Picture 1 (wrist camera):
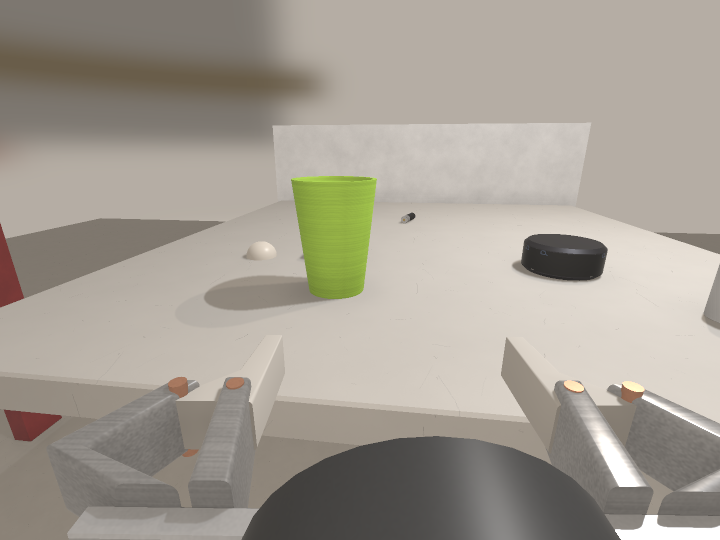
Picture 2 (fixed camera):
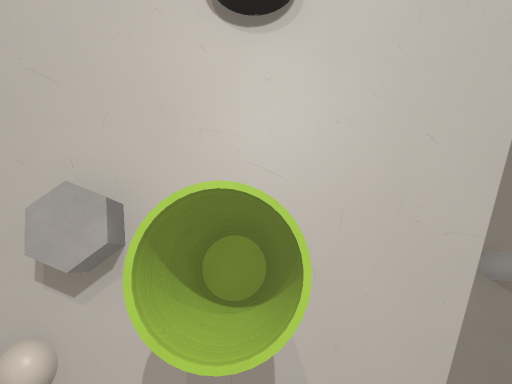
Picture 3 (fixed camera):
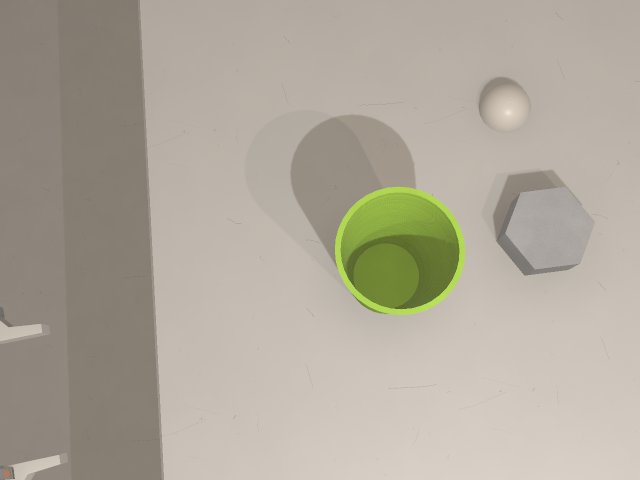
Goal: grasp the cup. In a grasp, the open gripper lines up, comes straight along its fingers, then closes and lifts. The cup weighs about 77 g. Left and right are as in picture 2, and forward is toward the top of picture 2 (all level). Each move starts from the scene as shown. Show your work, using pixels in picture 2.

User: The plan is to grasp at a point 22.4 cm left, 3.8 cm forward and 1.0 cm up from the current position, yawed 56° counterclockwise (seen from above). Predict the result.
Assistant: Open fingertips: [198, 201] and [286, 317]
Their height above the table: 7.5 cm
Way in: clear.
The fingers overlap it by 2.6 cm from their tips.
Width at the pads: 6.8 cm
Once gripped, the pads press on it about 20° from head-on.
Weight: about 77 g
Center of mass: [228, 268]
The pads can hold that.
Answer: It's held firmly, and lifts cleanly.

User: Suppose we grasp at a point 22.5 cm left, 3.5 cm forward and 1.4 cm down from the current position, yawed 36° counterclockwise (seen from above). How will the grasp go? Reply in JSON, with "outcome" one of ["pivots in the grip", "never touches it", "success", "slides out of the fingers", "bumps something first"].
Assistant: Open fingertips: [222, 204] and [261, 328]
Their height above the table: 5.1 cm
Way in: clear.
The fingers overlap it by 2.6 cm from their tips.
Width at the pads: 6.5 cm
Once gripped, the pads press on it about 20° from head-on.
Weight: about 77 g
Center of mass: [228, 268]
The pads can hold that.
Answer: {"outcome": "success"}

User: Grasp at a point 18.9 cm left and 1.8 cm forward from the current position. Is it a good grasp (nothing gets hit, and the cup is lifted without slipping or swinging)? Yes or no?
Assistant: Open fingertips: [284, 369] and [321, 228]
Their height above the table: 6.5 cm
Way in: clear.
Between the pads: nothing. They close 1.0 cm short of it.
Answer: No

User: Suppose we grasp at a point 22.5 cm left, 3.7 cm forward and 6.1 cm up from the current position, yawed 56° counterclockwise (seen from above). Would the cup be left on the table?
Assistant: Open fingertips: [173, 178] and [299, 345]
Their height above the table: 12.5 cm
Way in: clear.
Between the pads: nothing. They close 0.8 cm to the side of it.
Answer: Yes.
